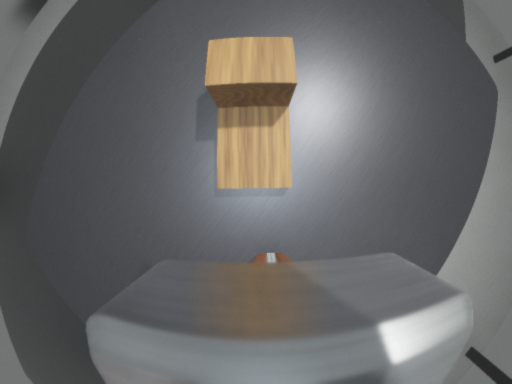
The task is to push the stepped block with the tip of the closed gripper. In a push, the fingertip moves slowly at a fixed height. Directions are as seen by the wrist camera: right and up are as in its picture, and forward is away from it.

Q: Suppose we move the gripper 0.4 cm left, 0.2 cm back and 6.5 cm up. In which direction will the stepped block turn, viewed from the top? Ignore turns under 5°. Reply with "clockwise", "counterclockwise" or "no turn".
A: no turn
